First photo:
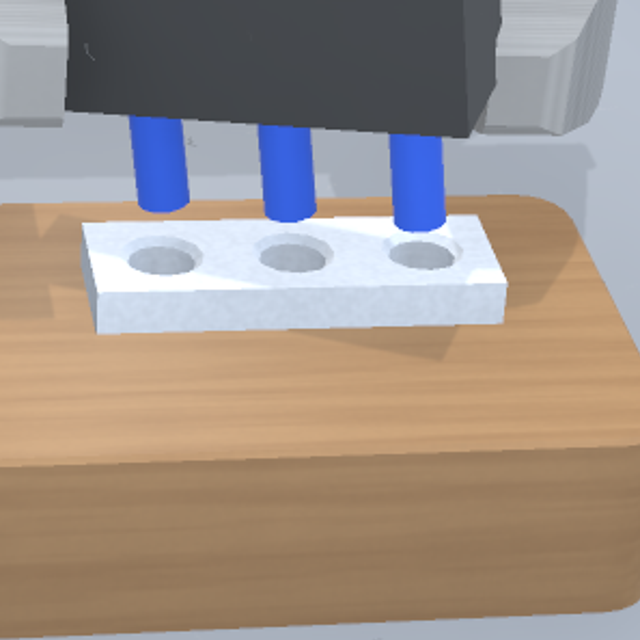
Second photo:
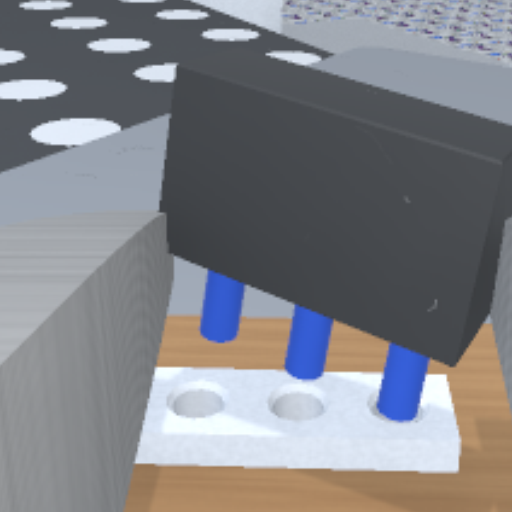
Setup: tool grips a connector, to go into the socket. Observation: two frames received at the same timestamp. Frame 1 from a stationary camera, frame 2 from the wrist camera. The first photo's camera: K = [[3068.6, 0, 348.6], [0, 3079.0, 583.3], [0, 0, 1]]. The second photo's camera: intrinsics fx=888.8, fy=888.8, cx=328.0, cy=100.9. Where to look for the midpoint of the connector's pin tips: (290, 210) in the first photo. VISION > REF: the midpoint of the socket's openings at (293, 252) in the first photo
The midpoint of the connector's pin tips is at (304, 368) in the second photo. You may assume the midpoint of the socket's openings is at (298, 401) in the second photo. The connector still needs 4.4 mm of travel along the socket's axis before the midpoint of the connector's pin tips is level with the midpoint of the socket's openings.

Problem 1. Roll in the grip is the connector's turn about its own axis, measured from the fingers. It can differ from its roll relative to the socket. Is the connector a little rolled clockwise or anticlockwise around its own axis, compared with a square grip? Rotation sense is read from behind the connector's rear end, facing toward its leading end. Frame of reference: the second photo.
Clockwise
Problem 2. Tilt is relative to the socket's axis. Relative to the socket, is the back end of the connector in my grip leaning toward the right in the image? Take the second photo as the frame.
Yes
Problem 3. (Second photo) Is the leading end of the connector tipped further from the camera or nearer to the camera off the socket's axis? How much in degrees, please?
Further, 1°
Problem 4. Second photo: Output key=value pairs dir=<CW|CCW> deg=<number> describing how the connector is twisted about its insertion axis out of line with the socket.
dir=CW deg=26
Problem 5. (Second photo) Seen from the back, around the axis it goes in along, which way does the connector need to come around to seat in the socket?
Counterclockwise
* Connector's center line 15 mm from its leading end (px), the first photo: (278, 56)
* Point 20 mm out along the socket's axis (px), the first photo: (307, 48)
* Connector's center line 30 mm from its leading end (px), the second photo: (346, 132)
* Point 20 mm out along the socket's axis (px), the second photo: (302, 248)
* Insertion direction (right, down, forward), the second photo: [-0.03, 0.96, 0.28]
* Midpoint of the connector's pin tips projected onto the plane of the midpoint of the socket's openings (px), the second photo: (303, 400)
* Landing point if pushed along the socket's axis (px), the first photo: (287, 253)
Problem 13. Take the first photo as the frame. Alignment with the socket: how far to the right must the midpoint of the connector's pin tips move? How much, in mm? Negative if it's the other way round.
0.5
